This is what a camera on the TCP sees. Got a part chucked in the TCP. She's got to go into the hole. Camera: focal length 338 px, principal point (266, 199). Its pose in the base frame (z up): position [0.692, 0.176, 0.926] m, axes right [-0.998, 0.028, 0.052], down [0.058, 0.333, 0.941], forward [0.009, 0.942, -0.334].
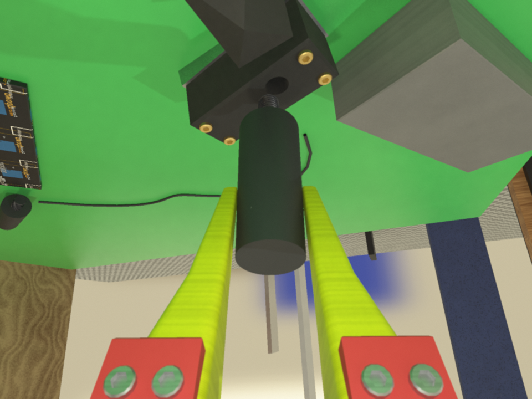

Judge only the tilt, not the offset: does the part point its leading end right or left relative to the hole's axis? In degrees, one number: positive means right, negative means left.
+7
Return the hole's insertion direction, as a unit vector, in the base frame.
[0.13, 0.09, -0.99]
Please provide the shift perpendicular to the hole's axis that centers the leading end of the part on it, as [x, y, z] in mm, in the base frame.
[-4.8, -4.6, -1.1]
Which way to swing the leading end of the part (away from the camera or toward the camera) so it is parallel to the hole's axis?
Toward
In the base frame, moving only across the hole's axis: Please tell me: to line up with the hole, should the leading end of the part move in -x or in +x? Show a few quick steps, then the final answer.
Move right ≈ 5.5 mm, along [-0.98, -0.14, -0.14]
Move away from the camera ≈ -3.9 mm, along [-0.15, 0.99, 0.07]
x: 5.5 × -0.98 + -3.9 × -0.15 = -4.8 mm
Final answer: -x
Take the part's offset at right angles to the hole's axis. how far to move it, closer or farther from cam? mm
closer, 3.9 mm
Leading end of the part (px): (268, 102)
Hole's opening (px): (276, 86)
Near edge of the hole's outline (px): (274, 77)
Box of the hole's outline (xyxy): [264, 76, 288, 94]
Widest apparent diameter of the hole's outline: 24 px
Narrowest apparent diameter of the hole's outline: 17 px
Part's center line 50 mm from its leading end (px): (269, 181)
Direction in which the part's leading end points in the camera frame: [0.00, -0.77, 0.64]
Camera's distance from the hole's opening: 16.5 cm
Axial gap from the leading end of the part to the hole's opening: 4.8 mm
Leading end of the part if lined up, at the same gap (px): (278, 94)
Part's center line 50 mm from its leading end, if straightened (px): (291, 197)
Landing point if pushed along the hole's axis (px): (266, 94)
